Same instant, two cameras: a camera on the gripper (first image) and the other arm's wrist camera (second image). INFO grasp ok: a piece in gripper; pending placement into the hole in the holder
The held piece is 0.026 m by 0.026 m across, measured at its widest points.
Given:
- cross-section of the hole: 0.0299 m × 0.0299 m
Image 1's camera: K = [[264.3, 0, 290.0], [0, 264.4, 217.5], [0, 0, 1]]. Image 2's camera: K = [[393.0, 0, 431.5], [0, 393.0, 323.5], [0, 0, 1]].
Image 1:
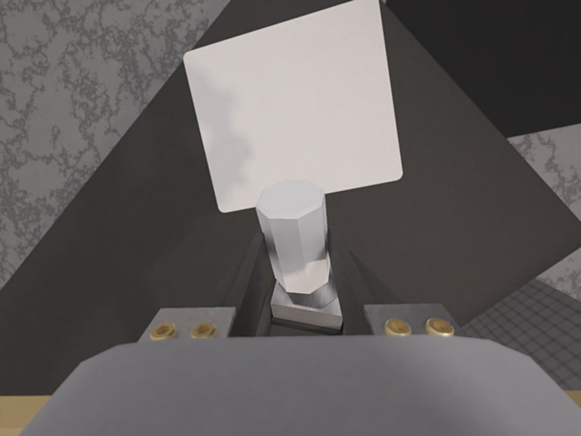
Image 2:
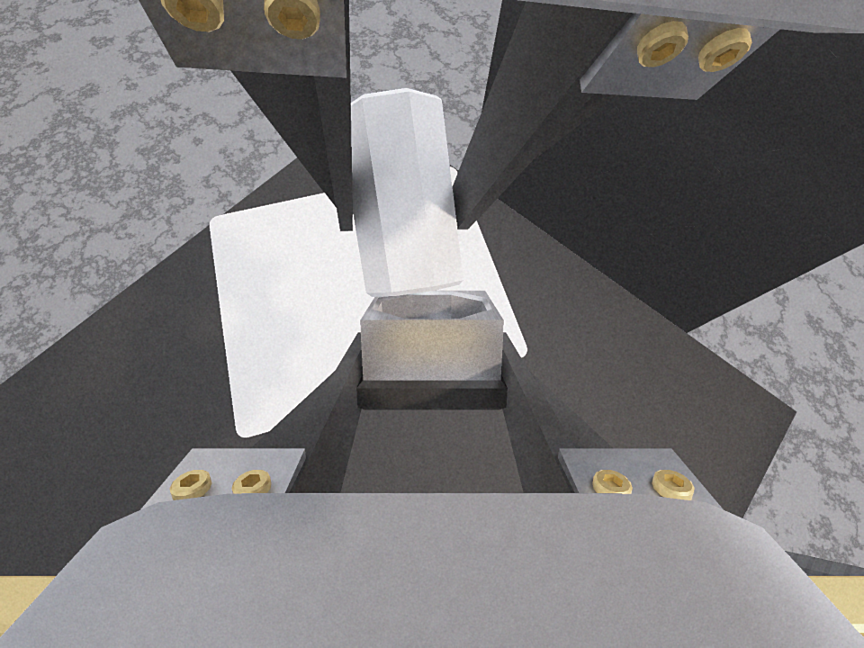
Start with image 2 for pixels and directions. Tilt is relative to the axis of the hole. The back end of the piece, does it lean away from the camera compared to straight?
Yes
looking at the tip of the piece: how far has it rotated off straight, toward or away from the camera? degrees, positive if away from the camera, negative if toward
-7°
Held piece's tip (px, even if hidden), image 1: (303, 272)
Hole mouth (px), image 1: (311, 277)
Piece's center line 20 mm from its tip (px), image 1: (298, 243)
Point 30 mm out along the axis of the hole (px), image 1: (313, 240)
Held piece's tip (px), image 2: (416, 289)
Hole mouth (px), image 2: (432, 303)
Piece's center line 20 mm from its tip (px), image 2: (405, 215)
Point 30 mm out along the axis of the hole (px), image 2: (432, 190)
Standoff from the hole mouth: 3.9 mm
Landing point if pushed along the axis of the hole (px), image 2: (416, 303)
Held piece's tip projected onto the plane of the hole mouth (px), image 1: (303, 276)
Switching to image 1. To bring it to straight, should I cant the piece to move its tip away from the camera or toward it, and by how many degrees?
Tip away from the camera, 8°
